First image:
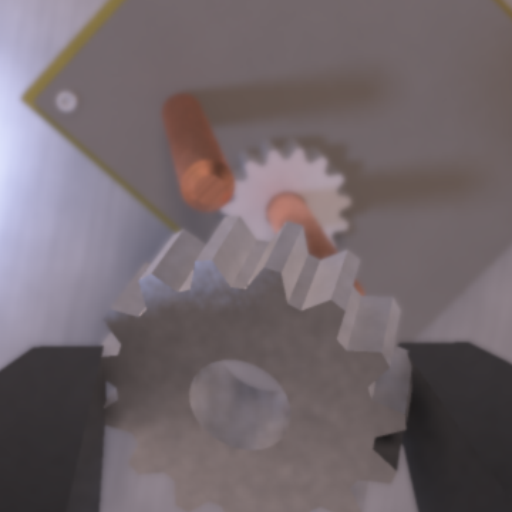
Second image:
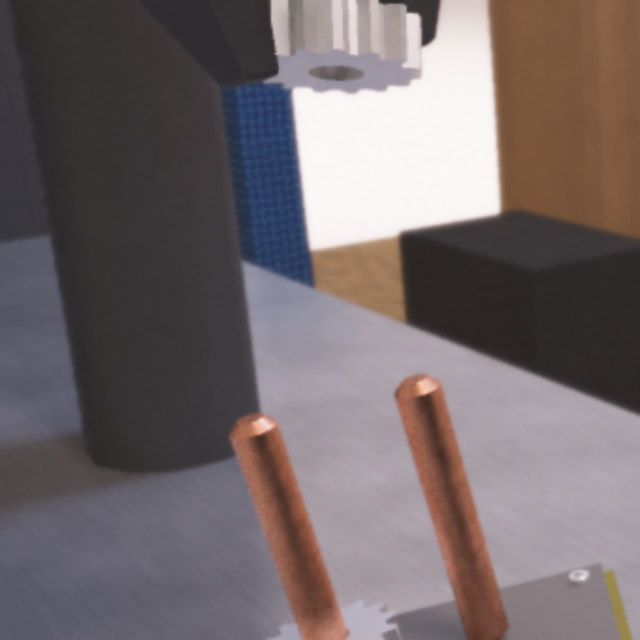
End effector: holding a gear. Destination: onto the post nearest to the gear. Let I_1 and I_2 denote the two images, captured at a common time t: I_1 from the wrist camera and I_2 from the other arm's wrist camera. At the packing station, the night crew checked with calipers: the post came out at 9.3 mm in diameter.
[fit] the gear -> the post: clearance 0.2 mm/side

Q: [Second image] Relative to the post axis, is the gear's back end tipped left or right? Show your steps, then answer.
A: Leading end at [336, 73]
10 mm back along its center line: [335, 15]
If it were straight, that would be at [319, 14]
The difference has a component of 14.4 px right
At about 5.82 px/mm, that's 14.4 / 5.82 = 2.5 mm
Its back end leans asin(2.5 / 10) = 14° that way, so its leading end points left
Answer: right
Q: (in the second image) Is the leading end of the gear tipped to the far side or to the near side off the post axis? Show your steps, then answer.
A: If it were straight, the gear would be seen about 85° from end-on
It's seen about 105° from end-on
Its back end leans 105 - 85 = 20° to the far side, so its leading end points to the near side
Answer: near side
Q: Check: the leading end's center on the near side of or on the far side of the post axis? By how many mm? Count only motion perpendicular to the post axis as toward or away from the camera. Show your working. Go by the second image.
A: The second image: leading end at [336, 73], post at [414, 379]
The first image: leading end at [263, 349], post at [209, 189]
Let g be the gap along the axis, d the offset away from the second image's camera, and s the offset to the right in the second image
s ≈ 1.8 mm
In the second image it looks 55.1 mm out along the axis: 0.95 g + 0.3 d = 55.1
In the first image it looks -0.3 mm across the axis (right is positive): -0.84 d - 0.55 s = -0.3
Solving: g = 58.3 mm, d = -0.8 mm
Answer: near side, 0.8 mm
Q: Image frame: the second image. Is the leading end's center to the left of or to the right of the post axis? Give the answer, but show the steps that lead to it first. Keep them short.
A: Leading end at [336, 73], post at [414, 379]
Gap along the axis ≈ 57.9 mm
Pushed straight on, it lands at [424, 377]
Its miss has a component of 9.5 px right
Scale that way ≈ 5.25 px/mm
Offset = 9.5 / 5.25 = 1.8 mm
Answer: right
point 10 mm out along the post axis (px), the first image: [216, 209]
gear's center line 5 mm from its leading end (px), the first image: [251, 377]
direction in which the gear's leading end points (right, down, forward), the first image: [0.33, -0.32, 0.89]
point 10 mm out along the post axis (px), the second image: [400, 330]
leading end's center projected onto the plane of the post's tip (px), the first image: [203, 179]
